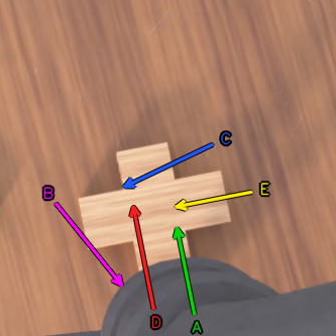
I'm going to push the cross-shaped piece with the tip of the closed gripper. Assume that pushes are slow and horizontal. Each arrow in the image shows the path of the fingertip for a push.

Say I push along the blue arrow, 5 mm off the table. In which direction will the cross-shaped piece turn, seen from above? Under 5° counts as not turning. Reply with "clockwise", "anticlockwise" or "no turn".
anticlockwise
